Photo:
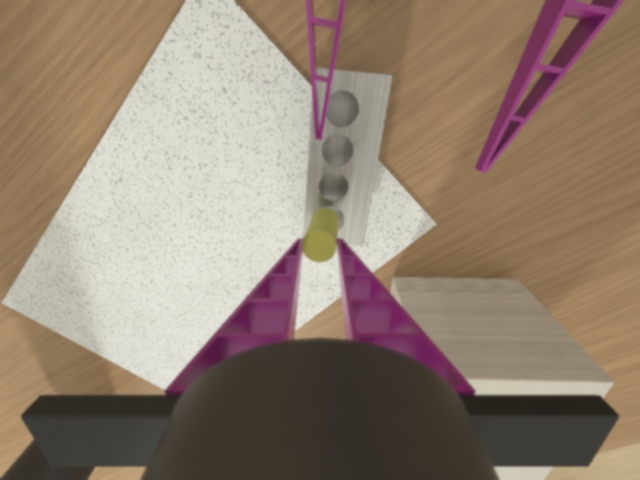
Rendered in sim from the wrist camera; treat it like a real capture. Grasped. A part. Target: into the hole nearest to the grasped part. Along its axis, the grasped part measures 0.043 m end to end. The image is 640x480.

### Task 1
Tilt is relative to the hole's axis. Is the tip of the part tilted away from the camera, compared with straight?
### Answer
Yes
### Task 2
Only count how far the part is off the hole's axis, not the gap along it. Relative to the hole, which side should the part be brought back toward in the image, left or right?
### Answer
Right
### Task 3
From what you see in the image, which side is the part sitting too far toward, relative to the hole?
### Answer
The left
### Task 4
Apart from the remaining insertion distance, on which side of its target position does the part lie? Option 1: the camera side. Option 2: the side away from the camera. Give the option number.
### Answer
1
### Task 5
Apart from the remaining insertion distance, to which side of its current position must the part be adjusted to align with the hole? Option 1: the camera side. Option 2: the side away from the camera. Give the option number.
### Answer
2
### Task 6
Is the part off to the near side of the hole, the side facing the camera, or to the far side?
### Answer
near
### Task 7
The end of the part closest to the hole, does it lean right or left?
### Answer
It leans right.
